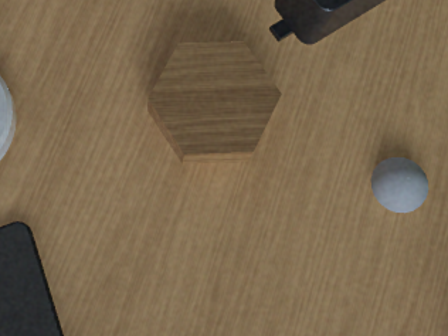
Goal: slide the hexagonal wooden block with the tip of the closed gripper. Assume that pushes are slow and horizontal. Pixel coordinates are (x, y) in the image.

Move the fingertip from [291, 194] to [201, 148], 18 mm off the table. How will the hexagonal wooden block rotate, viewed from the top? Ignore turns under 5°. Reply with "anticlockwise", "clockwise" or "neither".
clockwise
